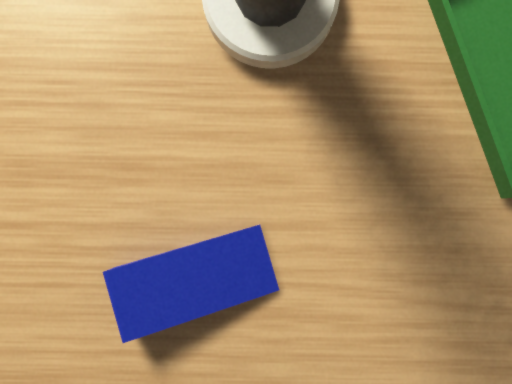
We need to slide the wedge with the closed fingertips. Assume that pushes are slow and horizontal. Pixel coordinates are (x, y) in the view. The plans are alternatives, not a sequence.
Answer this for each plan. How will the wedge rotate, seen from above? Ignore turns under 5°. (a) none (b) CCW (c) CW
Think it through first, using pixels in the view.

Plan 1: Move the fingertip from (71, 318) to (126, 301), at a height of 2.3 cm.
Center of mass: (175, 286)
The line of the push goes through the center of mass.
That leaves almost no lever to turn it.
Answer: a

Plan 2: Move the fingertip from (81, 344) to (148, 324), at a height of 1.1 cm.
Center of mass: (175, 286)
Looking along the push, its line passes 1.9 cm right of the center of mass.
Pushing on the right turns it counterclockwise.
Answer: b
